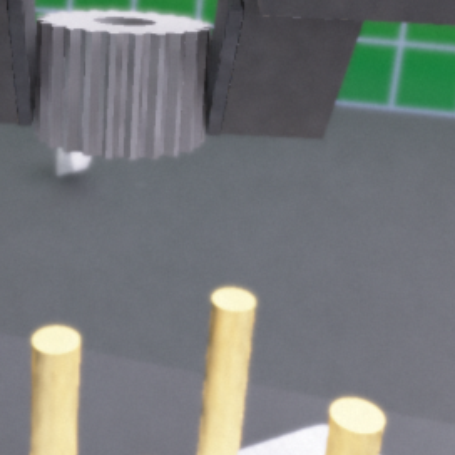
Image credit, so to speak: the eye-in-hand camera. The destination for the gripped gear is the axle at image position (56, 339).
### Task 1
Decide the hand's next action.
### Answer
Swing the gripped gear's rear end 5 degrees nearer to the camera, pivoting on its lower end. Shift the gripped gear 8 mm to the left and 9 mm further from the camera. Then guide it straight on.
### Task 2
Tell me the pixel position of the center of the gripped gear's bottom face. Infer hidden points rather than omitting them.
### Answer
(119, 135)
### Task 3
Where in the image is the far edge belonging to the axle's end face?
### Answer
(57, 326)
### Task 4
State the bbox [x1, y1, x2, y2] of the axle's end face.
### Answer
[32, 326, 79, 353]
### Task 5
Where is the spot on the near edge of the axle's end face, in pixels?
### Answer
(54, 353)
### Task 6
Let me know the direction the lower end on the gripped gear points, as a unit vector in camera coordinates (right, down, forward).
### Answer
[-0.05, 0.97, 0.24]
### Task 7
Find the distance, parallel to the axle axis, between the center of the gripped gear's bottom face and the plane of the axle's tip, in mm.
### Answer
40 mm
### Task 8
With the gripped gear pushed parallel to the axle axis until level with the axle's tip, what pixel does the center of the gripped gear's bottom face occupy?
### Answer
(107, 374)
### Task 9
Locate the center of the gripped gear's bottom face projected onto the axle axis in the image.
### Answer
(61, 112)
